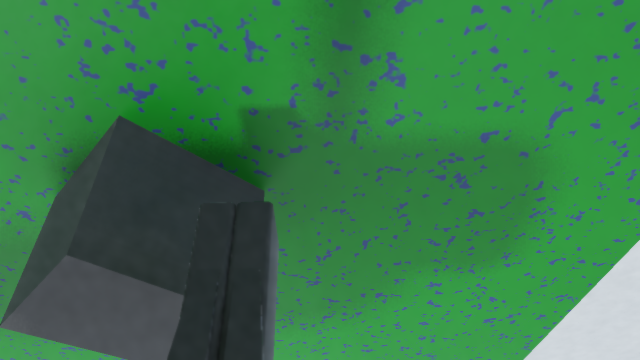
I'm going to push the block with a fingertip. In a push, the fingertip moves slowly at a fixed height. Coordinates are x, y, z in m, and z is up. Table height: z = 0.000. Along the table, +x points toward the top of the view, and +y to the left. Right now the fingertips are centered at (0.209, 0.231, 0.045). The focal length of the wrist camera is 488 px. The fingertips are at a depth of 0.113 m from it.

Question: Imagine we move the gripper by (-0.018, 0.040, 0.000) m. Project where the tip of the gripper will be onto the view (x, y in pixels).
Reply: (94, 266)

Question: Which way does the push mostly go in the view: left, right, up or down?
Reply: left

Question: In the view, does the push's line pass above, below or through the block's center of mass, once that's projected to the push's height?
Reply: Above it

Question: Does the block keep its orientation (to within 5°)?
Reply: No.

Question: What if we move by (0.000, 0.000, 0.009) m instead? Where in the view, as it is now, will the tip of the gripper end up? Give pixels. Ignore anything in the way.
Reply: (238, 257)

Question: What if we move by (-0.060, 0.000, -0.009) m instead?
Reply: (266, 305)
